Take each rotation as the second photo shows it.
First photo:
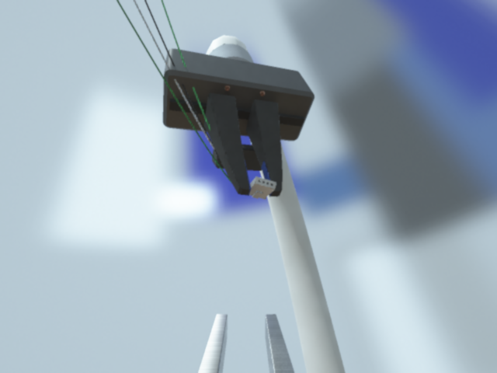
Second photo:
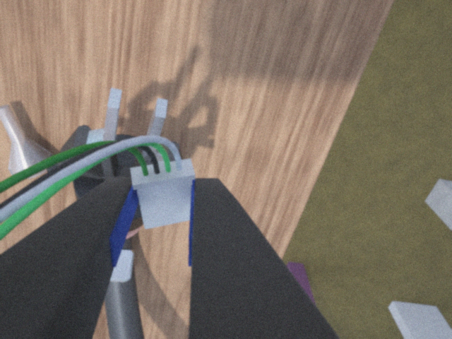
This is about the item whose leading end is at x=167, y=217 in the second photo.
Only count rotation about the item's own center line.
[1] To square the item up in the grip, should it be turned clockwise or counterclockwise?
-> clockwise
